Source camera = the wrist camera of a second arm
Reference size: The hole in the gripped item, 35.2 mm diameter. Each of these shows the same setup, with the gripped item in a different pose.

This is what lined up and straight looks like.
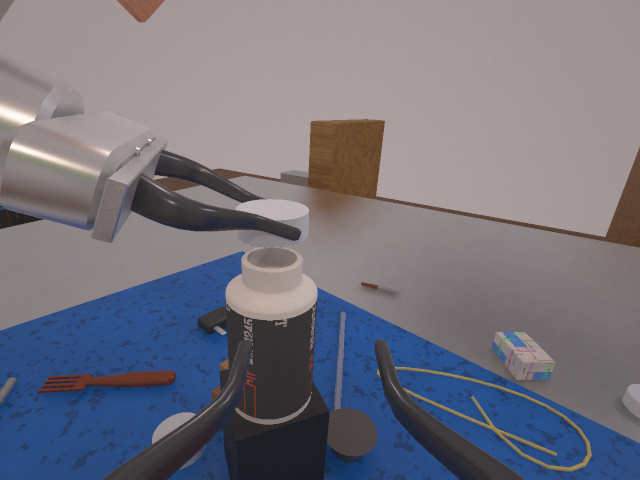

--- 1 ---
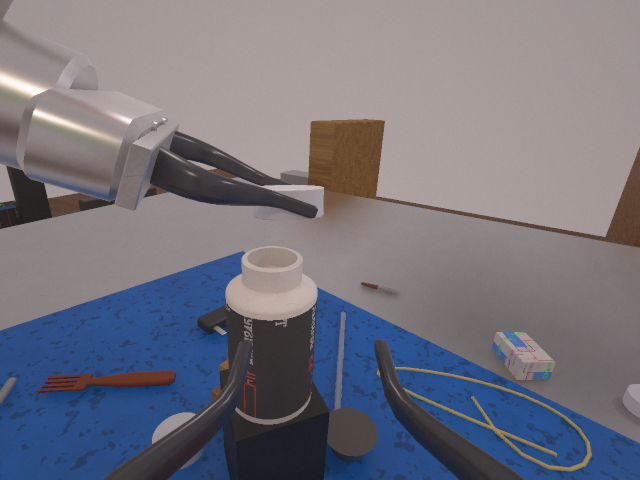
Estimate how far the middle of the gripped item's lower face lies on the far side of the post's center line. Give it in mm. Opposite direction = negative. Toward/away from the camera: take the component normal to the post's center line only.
0.9
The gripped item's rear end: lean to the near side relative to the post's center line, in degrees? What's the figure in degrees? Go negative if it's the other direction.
-9
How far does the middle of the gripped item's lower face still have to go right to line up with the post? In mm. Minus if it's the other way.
-8.0
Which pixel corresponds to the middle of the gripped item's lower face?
(287, 214)
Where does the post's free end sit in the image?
(272, 257)
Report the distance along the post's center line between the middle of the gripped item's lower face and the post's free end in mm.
25.1 mm

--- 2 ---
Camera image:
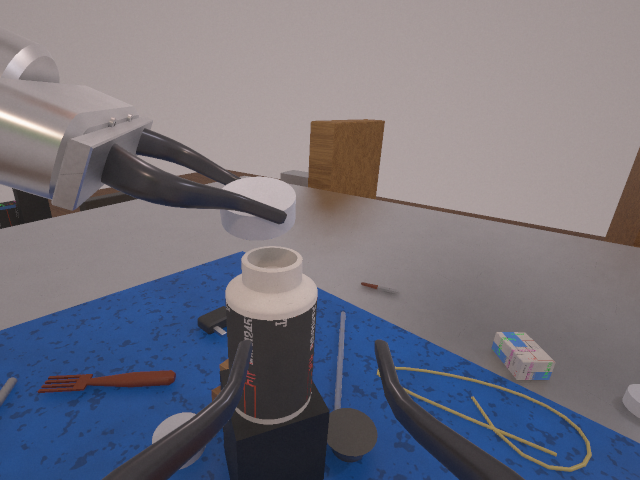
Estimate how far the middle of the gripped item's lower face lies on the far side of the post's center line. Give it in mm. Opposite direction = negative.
-1.2
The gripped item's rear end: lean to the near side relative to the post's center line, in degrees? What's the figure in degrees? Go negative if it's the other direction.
16
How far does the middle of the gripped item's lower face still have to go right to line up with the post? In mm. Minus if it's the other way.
7.4
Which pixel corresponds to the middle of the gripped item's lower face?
(258, 218)
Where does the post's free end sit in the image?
(272, 257)
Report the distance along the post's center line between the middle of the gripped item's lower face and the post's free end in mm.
23.3 mm
